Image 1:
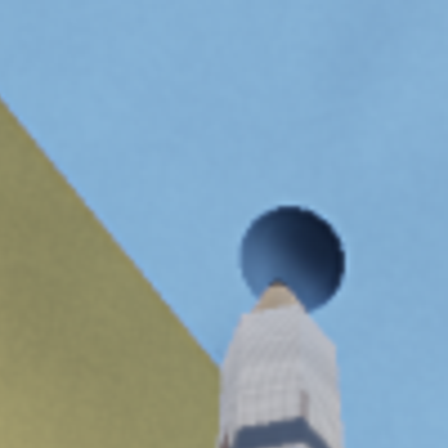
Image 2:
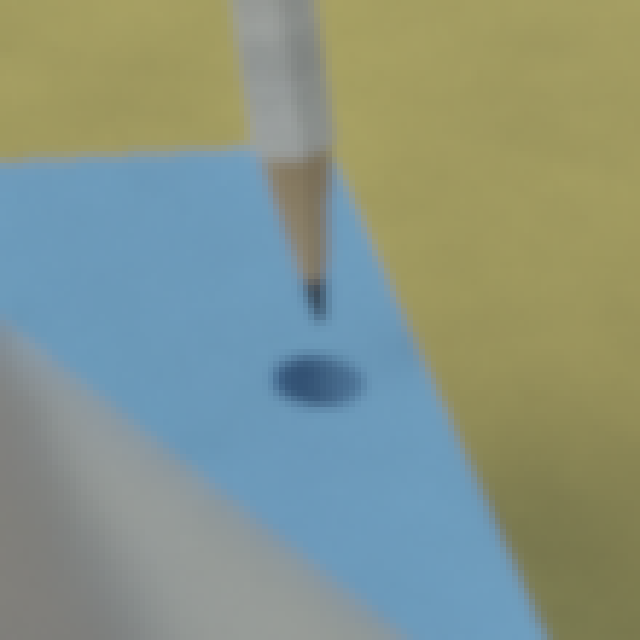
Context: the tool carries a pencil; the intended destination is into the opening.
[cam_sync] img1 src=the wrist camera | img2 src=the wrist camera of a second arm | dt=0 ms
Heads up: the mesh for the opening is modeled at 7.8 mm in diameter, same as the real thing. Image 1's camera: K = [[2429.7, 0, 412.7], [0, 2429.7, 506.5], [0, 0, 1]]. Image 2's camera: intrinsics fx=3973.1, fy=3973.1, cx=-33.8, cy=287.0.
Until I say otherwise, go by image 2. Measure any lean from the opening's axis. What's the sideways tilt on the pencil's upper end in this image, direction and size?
Left, 12°
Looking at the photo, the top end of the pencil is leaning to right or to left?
left
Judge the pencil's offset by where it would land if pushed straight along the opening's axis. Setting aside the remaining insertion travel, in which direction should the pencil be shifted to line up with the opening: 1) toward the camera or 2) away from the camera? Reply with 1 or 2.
1
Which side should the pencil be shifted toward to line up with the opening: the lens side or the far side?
the lens side
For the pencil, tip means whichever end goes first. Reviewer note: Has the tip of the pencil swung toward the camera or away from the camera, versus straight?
The tip has swung 12° toward the camera.
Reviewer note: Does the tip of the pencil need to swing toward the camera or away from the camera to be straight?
The tip needs to swing 12° away from the camera.
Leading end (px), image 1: [277, 283]
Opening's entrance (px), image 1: [292, 260]
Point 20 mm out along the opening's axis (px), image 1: [205, 320]
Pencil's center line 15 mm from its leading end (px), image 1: [278, 355]
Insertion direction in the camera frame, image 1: [0.23, -0.28, 0.93]
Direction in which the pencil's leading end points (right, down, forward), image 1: [-0.06, -0.38, 0.92]
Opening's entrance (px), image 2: [318, 380]
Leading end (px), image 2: [319, 320]
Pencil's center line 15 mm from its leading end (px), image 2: [294, 149]
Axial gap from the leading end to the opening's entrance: 5.6 mm
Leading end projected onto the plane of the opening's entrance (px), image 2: [315, 375]
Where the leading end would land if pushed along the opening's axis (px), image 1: [299, 268]
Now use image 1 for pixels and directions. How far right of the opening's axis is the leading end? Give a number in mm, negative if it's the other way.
+0.6
